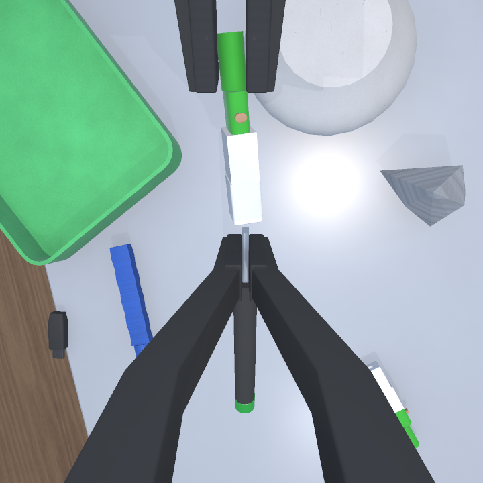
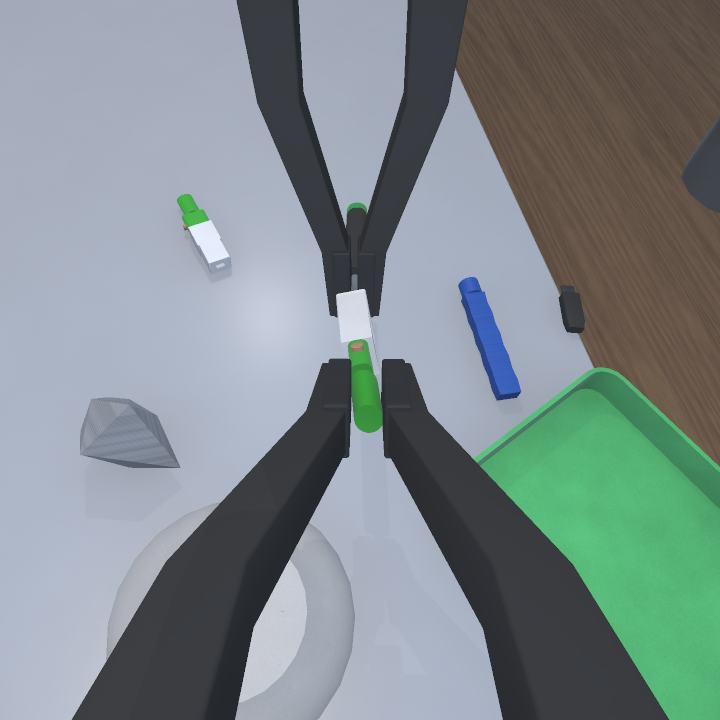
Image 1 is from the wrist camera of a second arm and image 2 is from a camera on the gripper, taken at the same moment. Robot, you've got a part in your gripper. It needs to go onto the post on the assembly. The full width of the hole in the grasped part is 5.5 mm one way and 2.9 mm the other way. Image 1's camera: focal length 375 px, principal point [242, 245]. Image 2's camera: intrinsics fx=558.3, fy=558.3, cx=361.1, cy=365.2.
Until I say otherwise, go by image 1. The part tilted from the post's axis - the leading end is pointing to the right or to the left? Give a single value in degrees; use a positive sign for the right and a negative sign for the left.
5
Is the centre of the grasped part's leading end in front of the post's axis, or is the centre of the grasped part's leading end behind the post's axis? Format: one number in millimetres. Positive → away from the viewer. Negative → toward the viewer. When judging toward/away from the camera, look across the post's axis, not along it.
-4
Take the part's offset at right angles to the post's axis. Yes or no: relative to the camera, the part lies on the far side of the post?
No
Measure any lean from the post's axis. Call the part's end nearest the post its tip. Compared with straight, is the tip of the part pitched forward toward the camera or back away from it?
The tip is pitched forward toward the camera.
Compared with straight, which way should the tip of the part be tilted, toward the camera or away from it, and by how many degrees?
Away from the camera, 3°
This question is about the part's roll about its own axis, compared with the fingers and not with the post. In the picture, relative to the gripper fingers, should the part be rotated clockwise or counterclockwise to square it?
It should be rotated clockwise.
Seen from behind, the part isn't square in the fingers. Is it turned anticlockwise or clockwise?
anticlockwise
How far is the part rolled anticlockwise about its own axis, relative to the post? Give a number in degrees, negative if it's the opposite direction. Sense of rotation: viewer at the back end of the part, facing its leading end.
10
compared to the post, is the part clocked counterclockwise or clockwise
counterclockwise
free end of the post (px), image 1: [245, 230]
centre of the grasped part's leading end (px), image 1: [245, 216]
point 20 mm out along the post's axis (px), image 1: [245, 181]
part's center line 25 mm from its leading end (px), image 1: [239, 148]
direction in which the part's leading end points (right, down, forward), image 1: [0.08, 0.87, 0.49]
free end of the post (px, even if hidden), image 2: [353, 307]
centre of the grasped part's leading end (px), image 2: [353, 307]
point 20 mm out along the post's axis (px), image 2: [353, 334]
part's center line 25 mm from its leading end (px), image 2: [359, 347]
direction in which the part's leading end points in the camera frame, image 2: [-0.08, -0.59, 0.81]
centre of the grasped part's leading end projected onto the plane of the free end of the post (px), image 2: [354, 297]
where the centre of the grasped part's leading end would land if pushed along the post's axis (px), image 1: [245, 235]
